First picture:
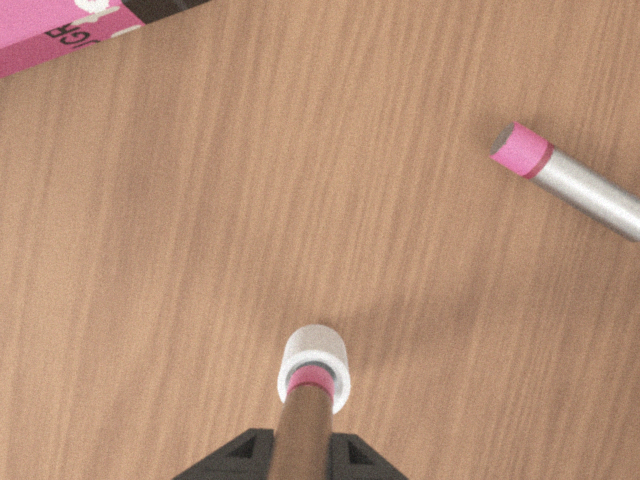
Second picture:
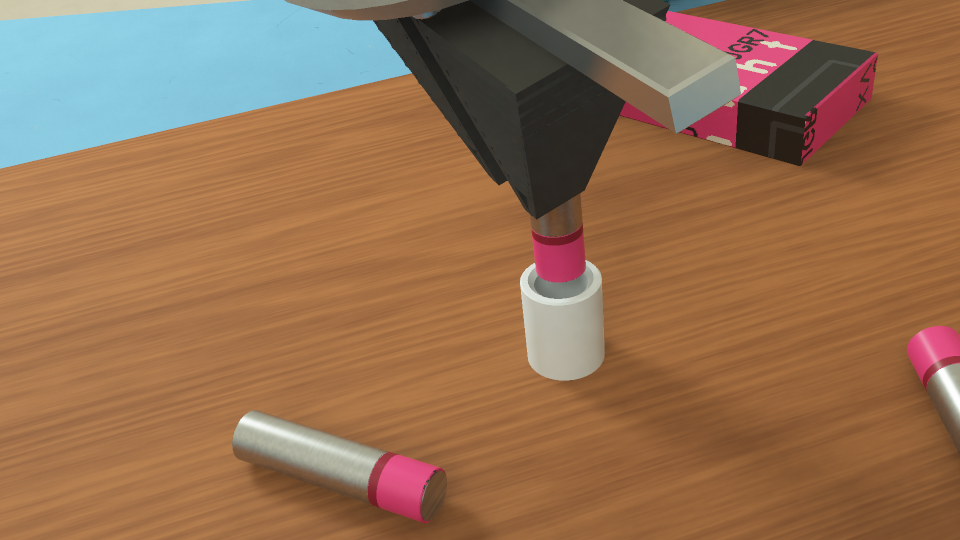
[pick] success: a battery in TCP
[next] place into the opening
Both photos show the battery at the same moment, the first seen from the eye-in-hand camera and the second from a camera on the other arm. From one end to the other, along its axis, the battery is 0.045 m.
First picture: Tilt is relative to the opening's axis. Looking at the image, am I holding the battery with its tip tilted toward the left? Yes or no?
No
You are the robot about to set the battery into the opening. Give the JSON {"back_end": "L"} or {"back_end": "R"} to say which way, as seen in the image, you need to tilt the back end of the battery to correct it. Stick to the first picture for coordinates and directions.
{"back_end": "R"}
